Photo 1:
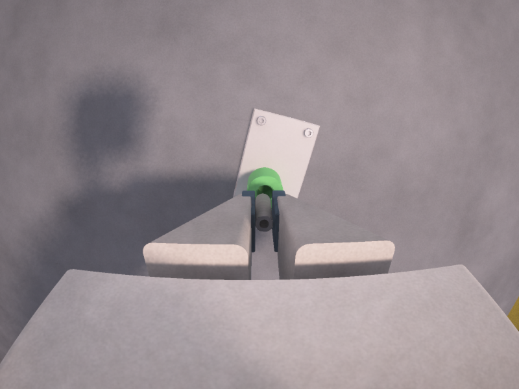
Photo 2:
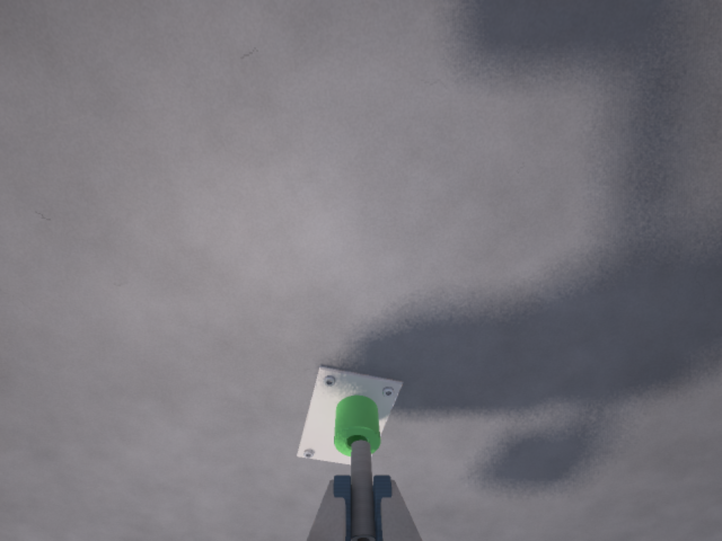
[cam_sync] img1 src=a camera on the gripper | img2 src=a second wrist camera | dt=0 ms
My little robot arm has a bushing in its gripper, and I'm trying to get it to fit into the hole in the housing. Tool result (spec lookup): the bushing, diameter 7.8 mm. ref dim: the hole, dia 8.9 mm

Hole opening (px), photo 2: [357, 443]
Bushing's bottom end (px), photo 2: [360, 446]
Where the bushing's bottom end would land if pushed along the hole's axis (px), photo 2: [360, 438]

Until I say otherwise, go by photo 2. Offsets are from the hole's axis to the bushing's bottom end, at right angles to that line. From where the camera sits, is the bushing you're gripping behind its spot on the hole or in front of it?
In front

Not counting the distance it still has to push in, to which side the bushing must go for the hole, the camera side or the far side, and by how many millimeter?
To the far side, 2.7 mm.
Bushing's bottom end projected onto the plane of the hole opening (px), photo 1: [262, 198]
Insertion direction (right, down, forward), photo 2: [0.00, -0.41, 0.91]

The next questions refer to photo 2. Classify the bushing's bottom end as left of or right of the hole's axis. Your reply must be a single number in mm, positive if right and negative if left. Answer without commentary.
1.4

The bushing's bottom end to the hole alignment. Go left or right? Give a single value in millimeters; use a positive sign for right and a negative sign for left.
-1.4
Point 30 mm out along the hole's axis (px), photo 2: [358, 533]
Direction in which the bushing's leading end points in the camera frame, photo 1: [0.00, -0.34, 0.94]
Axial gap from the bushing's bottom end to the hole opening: 3.1 mm
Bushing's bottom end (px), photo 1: [262, 200]

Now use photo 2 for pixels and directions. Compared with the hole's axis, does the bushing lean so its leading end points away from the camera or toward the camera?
Toward
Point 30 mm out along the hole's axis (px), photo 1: [267, 219]
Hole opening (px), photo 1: [265, 193]
